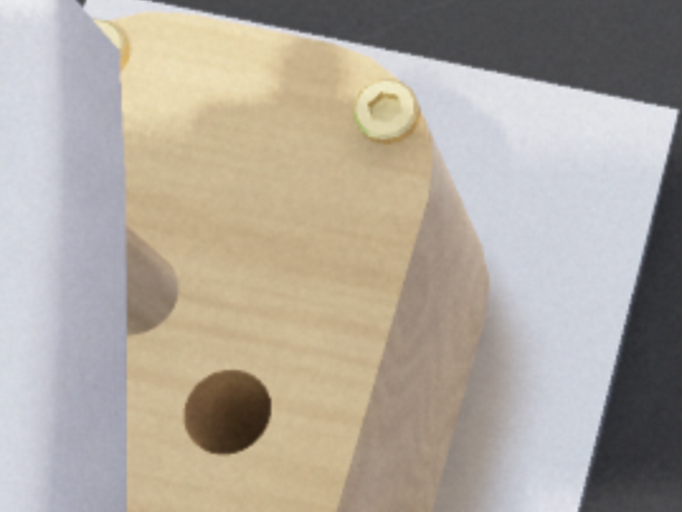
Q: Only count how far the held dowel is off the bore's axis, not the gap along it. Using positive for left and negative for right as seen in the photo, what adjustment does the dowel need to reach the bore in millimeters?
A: +2 mm

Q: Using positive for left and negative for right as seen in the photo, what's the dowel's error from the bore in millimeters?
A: -2 mm

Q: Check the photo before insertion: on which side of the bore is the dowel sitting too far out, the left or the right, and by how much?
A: The right, 2 mm
